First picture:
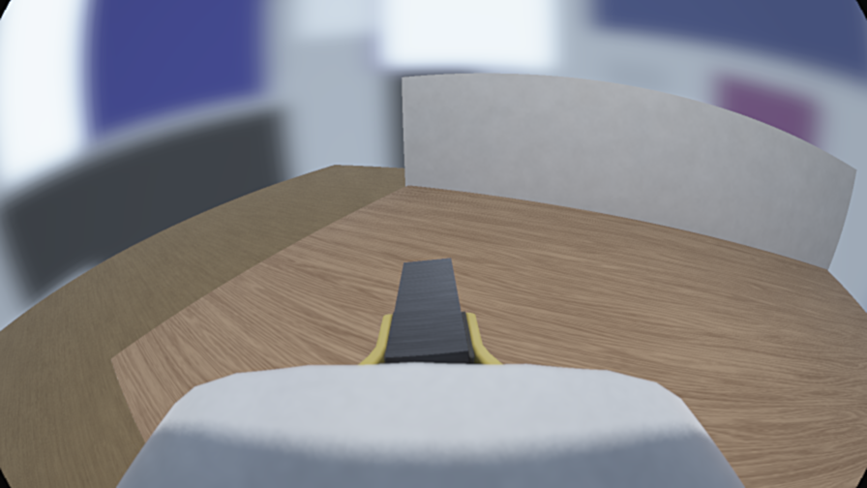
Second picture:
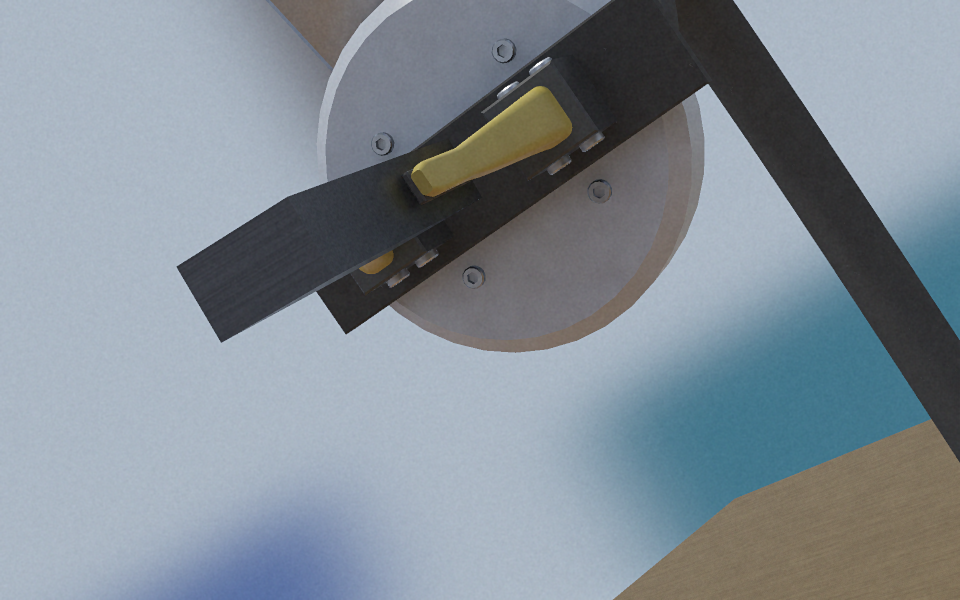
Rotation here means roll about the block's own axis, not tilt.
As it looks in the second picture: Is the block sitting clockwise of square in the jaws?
yes
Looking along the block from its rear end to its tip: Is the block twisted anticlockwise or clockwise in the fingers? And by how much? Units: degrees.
anticlockwise, 5°
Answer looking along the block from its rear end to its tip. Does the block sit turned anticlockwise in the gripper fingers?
yes
